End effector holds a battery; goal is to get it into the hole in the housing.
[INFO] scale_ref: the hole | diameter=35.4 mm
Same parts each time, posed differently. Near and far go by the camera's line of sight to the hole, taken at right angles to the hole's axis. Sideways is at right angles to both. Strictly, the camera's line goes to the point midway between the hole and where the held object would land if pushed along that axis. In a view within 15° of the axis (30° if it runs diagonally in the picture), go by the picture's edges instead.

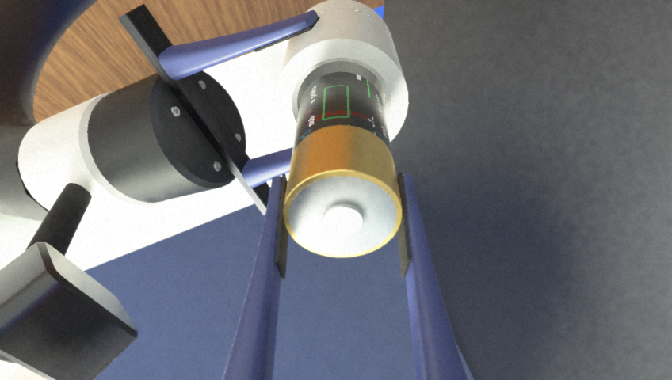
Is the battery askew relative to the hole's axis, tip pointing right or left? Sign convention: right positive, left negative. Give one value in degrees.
0
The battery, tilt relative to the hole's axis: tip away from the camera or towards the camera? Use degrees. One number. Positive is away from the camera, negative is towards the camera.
0

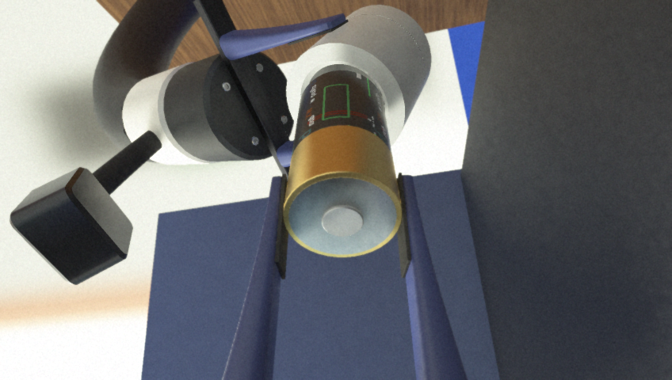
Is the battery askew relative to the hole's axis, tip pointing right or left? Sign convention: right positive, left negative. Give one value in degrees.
-18

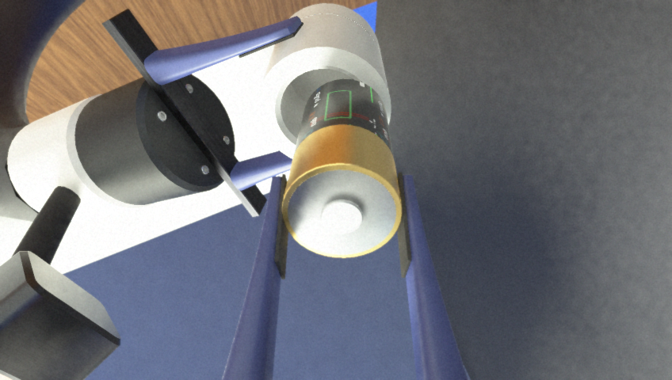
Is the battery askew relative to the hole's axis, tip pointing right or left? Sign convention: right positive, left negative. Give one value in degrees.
2
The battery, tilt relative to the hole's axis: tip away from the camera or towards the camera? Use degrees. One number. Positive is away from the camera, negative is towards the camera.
5

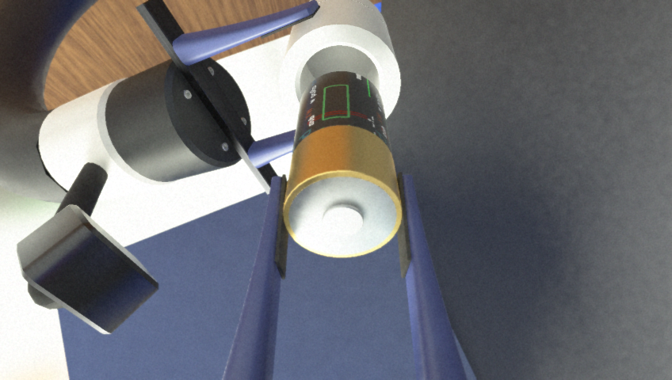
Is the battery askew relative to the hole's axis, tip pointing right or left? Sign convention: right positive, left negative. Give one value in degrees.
0
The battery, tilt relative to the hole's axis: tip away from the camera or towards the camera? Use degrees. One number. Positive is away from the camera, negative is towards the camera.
0

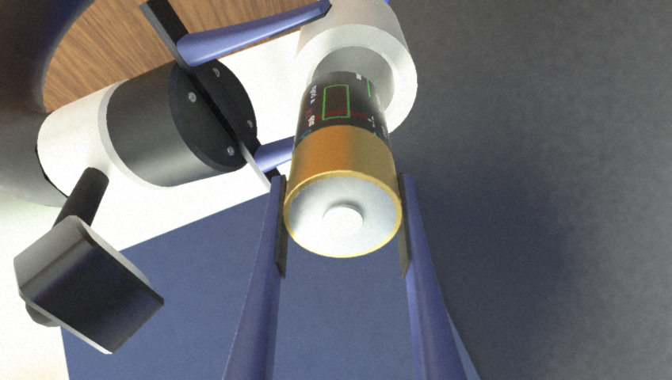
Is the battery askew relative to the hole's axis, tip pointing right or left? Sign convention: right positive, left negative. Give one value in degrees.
0
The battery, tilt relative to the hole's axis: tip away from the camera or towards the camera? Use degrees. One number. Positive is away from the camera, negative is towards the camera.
0

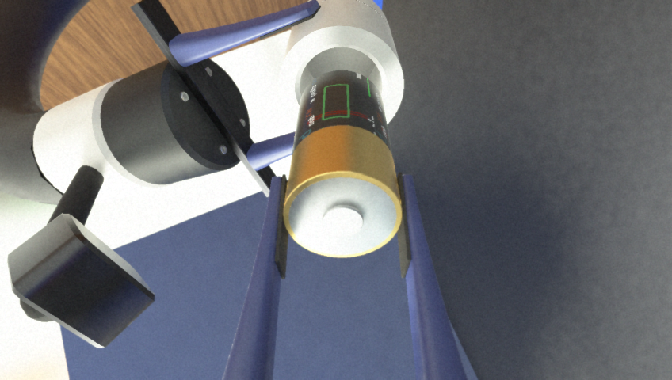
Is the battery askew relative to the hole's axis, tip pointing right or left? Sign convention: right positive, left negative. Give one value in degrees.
0
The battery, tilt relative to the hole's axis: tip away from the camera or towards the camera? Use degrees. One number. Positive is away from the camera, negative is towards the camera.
0

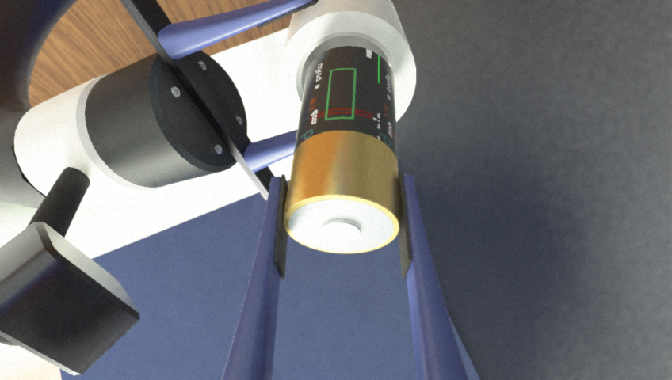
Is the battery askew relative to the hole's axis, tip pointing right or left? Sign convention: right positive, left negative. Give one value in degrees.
5
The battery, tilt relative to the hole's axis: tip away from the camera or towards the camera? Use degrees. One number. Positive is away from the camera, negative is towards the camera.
-15

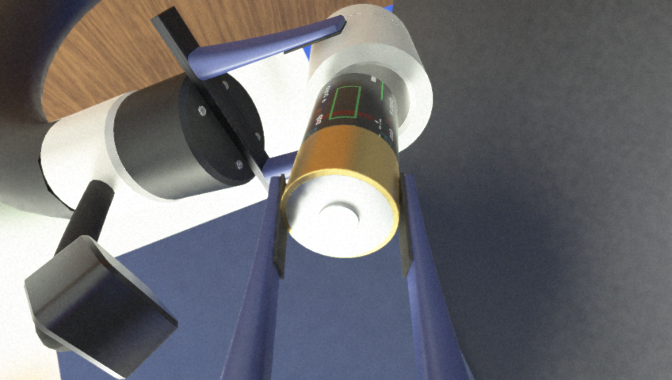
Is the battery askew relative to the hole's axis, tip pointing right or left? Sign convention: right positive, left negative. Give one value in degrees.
7
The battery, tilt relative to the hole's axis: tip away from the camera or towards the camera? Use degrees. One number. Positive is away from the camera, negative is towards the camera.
1
